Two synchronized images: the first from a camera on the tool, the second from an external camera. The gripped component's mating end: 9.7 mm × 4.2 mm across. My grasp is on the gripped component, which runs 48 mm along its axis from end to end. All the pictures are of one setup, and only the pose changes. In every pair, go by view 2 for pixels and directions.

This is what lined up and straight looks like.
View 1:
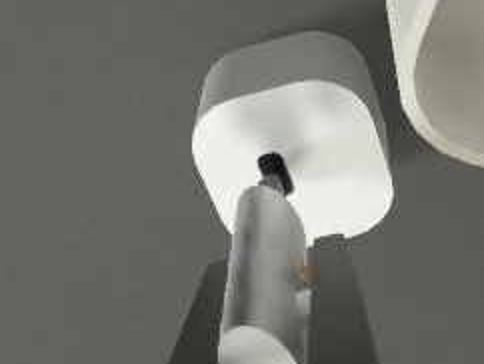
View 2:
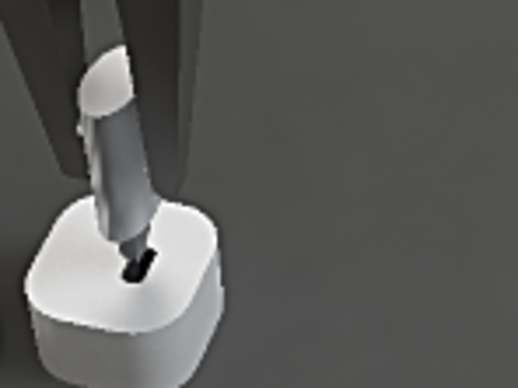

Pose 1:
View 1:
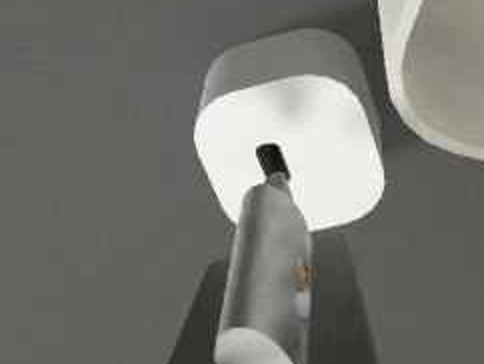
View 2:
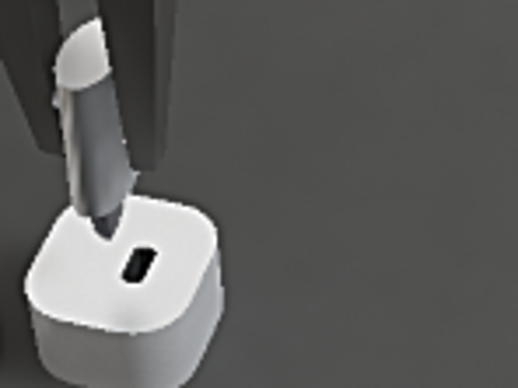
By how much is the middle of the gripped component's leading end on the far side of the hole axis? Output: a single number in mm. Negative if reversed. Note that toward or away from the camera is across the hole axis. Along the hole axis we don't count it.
-1.6
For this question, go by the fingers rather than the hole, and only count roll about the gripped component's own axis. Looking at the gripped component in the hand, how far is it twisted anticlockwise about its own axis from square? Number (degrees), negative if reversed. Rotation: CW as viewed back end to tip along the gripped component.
0
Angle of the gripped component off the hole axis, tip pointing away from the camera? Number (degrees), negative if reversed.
1
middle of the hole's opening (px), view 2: [138, 264]

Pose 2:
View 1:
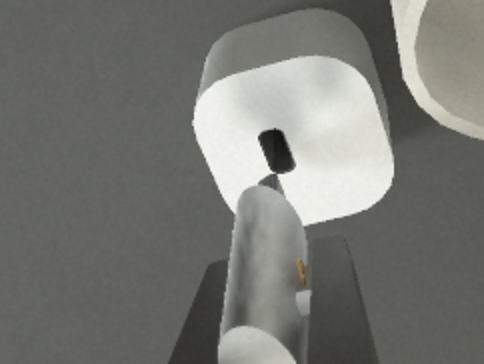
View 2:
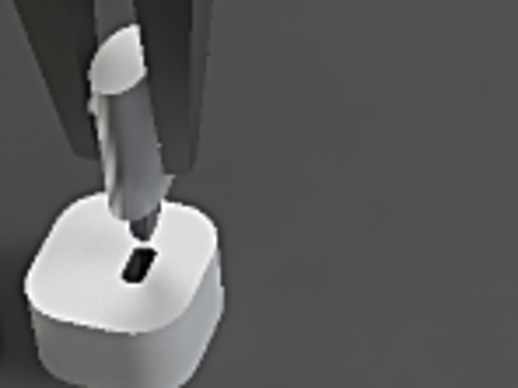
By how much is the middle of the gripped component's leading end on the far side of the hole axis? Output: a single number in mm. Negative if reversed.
2.6
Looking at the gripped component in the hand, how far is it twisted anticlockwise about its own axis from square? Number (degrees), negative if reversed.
0
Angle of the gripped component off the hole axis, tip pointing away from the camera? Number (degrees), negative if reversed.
0
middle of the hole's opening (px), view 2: [138, 264]

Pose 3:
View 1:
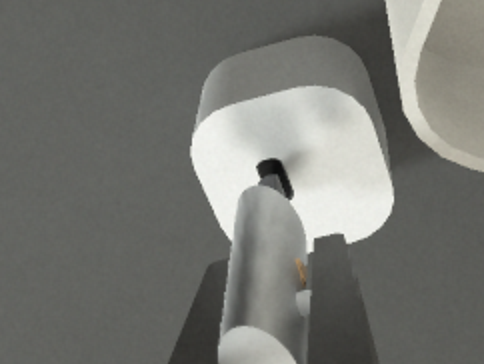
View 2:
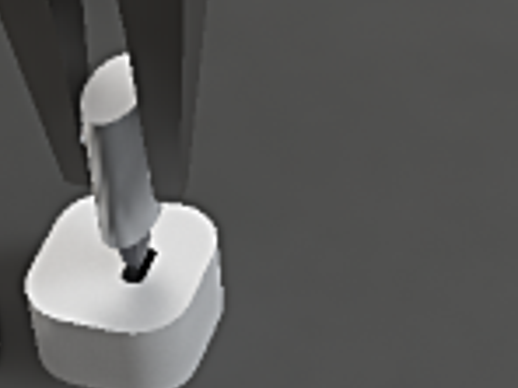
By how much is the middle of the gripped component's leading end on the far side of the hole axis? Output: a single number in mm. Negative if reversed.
-0.1
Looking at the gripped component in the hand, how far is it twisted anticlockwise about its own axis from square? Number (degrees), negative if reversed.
0
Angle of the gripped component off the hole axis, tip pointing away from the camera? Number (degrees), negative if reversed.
0
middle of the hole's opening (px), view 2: [138, 264]

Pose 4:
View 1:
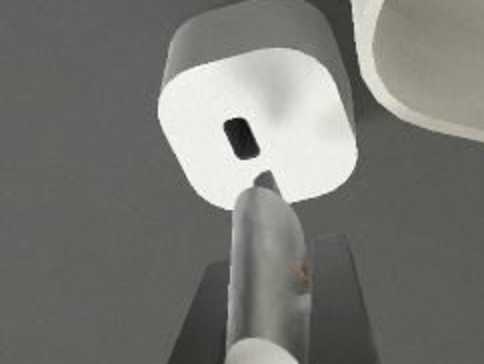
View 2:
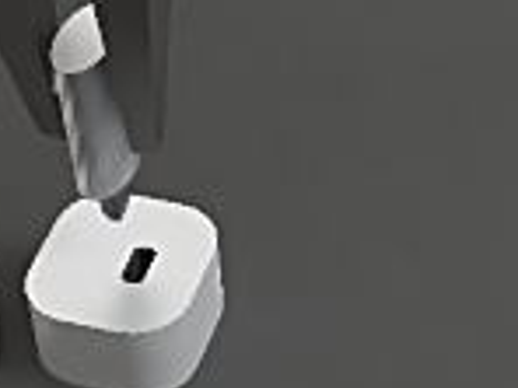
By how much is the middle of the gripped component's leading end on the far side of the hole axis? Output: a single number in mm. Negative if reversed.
5.8
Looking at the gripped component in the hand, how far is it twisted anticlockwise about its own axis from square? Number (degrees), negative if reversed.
0
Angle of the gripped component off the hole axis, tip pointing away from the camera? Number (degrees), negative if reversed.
0
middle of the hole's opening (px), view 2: [138, 264]
